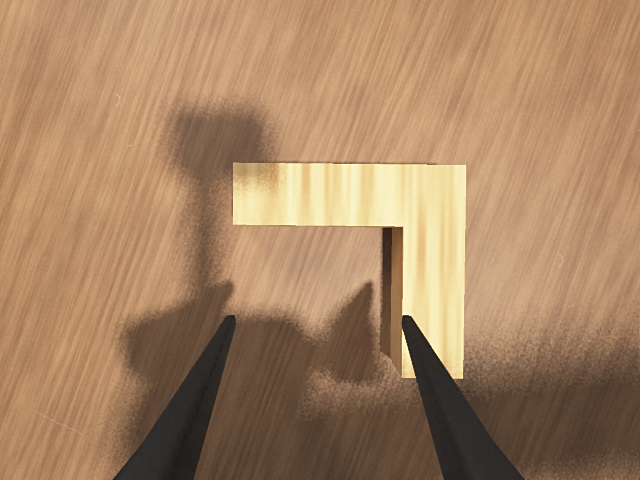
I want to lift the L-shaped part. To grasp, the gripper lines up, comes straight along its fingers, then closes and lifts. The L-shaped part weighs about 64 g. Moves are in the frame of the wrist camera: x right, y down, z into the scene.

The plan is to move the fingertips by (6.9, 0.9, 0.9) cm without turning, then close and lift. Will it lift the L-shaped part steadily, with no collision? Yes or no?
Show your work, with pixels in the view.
Open fingertips: (410, 337) and (567, 337)
Their height above the table: 3.1 cm
Way in: clear.
Between the pads: nothing. They close 0.5 cm short of it.
Answer: No

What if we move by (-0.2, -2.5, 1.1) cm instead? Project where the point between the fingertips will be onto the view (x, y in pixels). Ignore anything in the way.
(314, 253)

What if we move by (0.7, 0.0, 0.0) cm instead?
(336, 319)
